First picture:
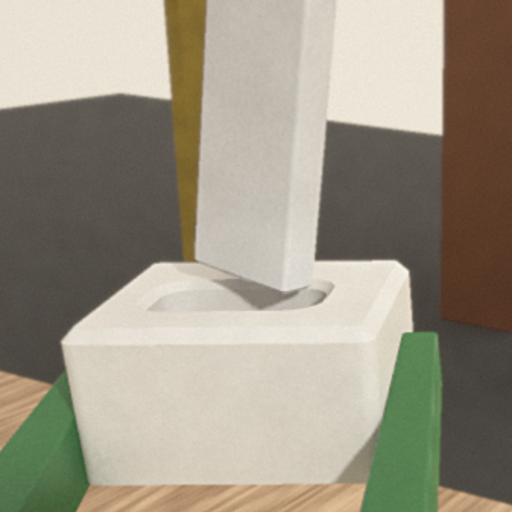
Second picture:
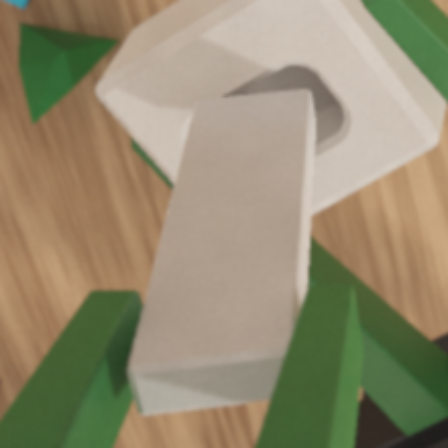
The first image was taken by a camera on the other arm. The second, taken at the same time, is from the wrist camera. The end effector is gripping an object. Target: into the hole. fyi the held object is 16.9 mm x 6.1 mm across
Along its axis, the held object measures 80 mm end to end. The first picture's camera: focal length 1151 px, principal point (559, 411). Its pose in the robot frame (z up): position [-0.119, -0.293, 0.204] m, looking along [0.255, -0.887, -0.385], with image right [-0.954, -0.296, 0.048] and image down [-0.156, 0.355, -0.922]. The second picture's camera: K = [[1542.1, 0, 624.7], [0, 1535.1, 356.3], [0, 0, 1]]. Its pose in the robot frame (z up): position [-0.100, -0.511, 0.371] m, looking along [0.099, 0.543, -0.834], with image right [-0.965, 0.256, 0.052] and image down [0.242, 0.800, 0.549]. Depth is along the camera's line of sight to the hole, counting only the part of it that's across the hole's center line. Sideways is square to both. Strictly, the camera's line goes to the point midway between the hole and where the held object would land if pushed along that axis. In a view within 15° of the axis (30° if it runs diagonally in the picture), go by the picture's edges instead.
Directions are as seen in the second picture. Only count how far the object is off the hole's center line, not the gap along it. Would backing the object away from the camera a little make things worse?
No
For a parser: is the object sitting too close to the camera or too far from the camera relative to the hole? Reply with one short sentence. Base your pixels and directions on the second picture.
It is too close to the camera.
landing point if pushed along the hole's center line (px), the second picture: (258, 107)
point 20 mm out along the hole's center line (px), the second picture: (237, 194)
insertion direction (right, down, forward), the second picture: [0.00, -0.58, 0.82]
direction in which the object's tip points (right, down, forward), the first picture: [-0.17, 0.91, 0.38]
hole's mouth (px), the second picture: (265, 129)
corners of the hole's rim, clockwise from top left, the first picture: (136, 309), (168, 282), (331, 280), (312, 307)
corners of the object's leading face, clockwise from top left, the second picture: (200, 102), (306, 91), (311, 121), (206, 132)
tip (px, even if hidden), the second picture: (256, 112)
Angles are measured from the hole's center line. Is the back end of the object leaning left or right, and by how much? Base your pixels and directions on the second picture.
Right, 5°
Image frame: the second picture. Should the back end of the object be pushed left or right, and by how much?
Left, 5°
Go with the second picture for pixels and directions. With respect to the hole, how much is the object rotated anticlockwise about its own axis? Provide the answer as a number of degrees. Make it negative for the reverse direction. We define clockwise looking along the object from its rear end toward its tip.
-28
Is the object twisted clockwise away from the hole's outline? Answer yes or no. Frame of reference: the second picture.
Yes
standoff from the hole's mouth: 0.16 cm
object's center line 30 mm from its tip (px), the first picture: (267, 56)
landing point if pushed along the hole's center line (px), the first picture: (254, 287)
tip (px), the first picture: (252, 276)
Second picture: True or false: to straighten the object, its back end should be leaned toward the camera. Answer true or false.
false
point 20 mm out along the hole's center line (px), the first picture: (218, 147)
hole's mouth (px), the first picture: (237, 294)
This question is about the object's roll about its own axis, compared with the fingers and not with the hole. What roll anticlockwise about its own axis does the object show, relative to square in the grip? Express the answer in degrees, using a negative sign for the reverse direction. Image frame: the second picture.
1
